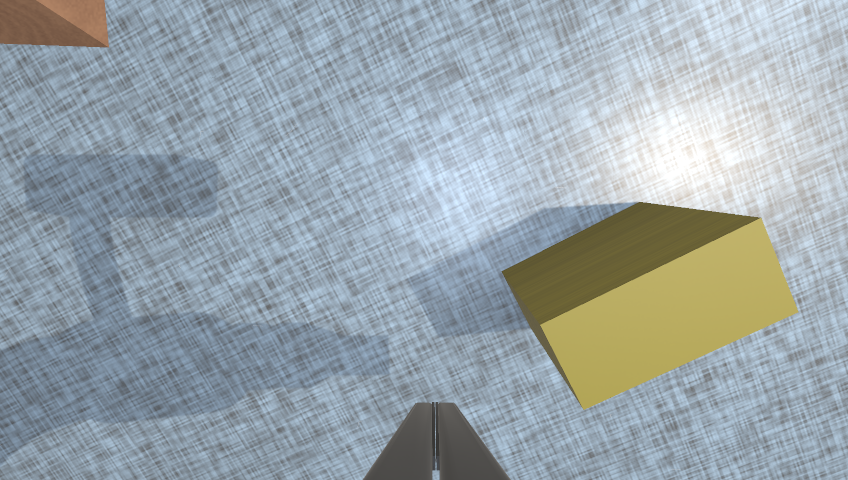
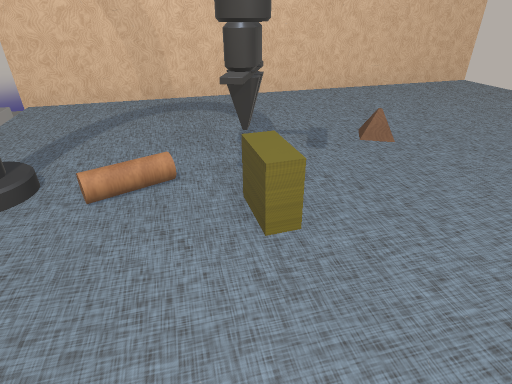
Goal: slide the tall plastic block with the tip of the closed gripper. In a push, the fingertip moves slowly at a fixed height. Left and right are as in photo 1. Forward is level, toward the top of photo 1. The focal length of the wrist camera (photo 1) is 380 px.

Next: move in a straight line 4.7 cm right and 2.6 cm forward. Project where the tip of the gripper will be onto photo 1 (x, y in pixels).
(575, 339)

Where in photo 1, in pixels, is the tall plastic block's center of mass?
(616, 287)

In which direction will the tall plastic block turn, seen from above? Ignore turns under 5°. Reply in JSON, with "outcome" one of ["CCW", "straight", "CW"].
{"outcome": "straight"}

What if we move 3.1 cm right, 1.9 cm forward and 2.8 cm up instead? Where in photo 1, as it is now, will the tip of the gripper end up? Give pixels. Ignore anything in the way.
(555, 409)

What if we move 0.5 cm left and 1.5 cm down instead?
(420, 384)

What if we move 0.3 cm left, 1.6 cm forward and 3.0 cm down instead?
(427, 329)

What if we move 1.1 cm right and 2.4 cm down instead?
(460, 372)
